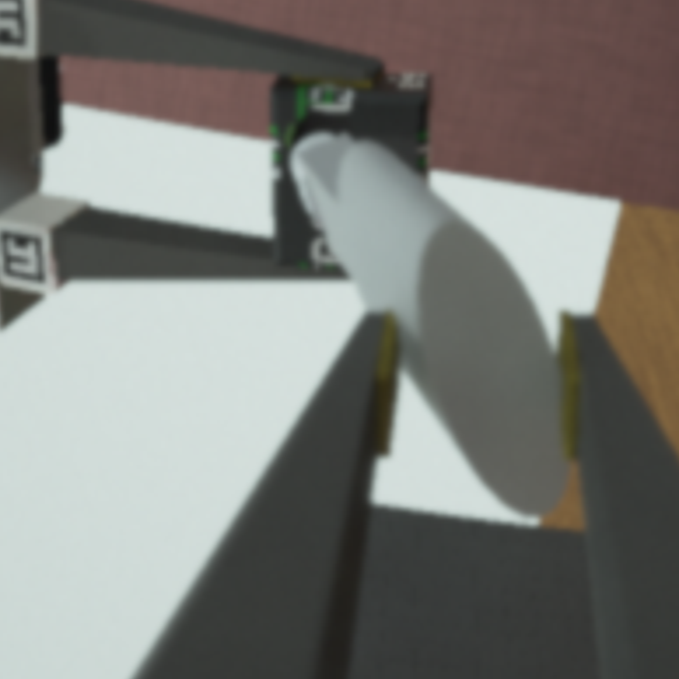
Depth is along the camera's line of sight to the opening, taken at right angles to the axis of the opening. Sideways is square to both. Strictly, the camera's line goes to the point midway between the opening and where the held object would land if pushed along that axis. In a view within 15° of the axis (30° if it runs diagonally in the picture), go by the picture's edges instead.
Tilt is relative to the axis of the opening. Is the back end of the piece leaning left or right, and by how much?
Right, 15°
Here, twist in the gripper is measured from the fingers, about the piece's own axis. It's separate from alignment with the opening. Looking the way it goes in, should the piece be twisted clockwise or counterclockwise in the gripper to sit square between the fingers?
It should be twisted clockwise in the gripper.
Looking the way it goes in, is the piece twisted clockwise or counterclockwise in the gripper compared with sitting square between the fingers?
It's twisted counterclockwise in the gripper.
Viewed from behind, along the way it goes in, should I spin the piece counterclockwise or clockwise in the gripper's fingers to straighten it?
clockwise
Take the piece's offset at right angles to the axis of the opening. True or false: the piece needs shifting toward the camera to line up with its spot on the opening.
False
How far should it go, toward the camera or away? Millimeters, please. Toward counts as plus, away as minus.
-6.6 mm
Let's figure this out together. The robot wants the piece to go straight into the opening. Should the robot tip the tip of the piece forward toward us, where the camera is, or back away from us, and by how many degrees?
Forward toward us, 12 degrees.
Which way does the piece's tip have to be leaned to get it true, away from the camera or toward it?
Toward
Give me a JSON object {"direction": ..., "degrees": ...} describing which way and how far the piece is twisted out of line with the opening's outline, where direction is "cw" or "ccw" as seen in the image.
{"direction": "ccw", "degrees": 19}
